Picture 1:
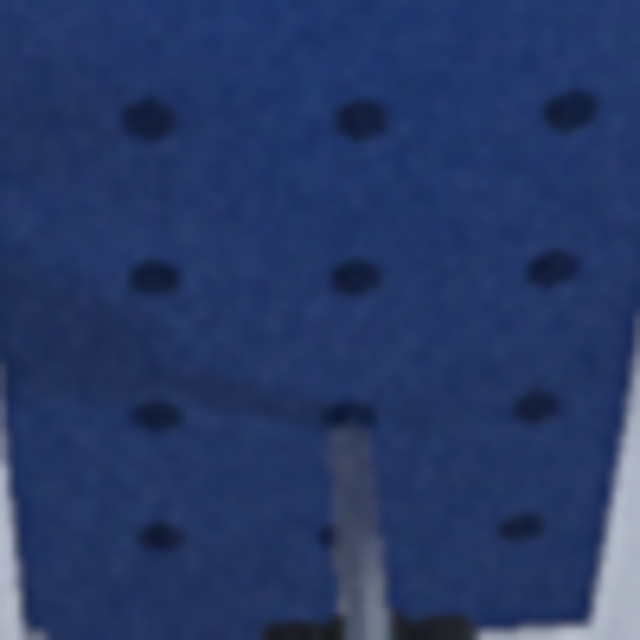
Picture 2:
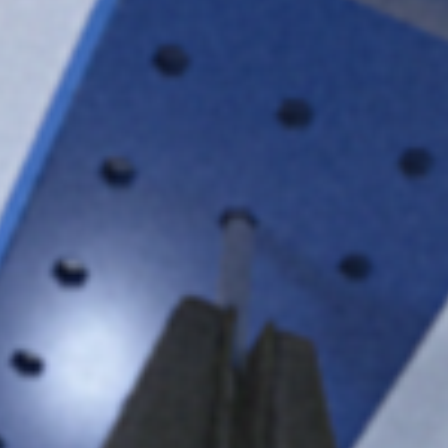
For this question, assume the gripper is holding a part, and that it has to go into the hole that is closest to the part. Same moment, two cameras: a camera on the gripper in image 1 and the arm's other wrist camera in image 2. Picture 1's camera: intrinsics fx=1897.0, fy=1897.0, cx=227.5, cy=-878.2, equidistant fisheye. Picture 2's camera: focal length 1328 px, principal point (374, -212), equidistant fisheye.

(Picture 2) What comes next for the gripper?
It's lined up and straight, so push it straight in.
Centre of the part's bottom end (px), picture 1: (349, 437)
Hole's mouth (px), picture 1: (348, 418)
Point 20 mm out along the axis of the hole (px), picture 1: (361, 587)
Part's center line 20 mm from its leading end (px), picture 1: (362, 606)
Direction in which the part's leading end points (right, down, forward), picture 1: [0.00, -0.11, 0.99]
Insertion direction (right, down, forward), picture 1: [0.00, -0.12, 0.99]
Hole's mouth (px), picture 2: (238, 222)
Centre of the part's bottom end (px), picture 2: (238, 230)
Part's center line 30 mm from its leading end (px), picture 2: (226, 381)
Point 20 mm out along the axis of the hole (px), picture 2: (231, 314)
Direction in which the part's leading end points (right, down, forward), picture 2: [-0.05, -0.24, 0.97]
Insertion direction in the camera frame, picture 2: [-0.05, -0.22, 0.97]
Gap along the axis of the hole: 2.1 mm
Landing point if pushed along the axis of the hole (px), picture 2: (239, 221)
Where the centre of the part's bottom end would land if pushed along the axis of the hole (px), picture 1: (348, 420)
